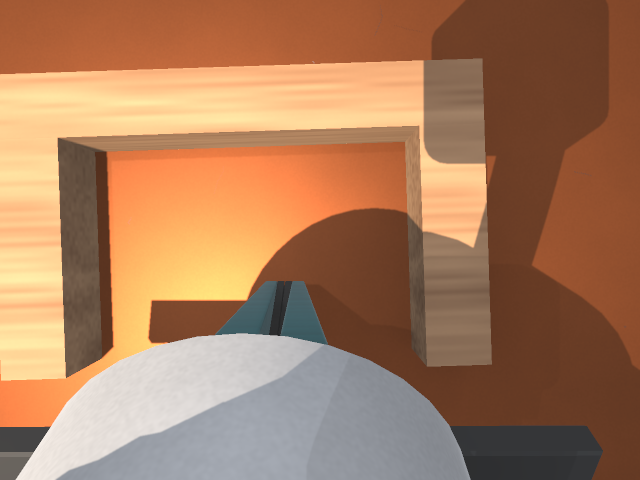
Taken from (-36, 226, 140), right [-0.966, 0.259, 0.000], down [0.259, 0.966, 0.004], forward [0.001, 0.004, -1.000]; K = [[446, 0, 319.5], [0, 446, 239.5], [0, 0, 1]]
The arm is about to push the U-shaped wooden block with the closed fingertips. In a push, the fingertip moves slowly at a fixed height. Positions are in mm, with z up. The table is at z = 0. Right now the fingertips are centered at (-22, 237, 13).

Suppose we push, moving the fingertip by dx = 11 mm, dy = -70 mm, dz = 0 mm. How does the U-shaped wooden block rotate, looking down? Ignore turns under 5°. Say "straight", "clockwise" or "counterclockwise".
straight
